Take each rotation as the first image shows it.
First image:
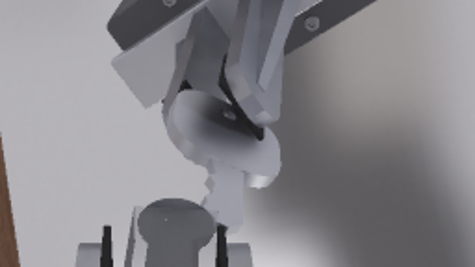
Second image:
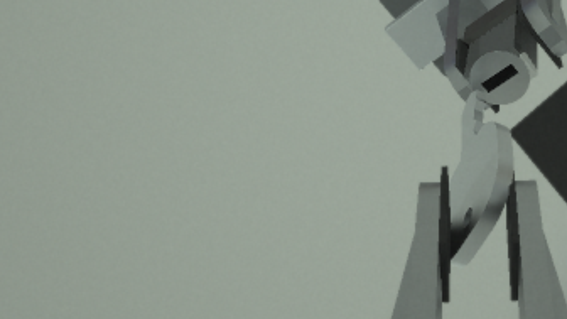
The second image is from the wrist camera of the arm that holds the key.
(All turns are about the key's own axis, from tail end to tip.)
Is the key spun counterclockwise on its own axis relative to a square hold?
Yes
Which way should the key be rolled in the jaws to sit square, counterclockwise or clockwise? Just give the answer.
Clockwise
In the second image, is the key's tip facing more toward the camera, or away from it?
Away
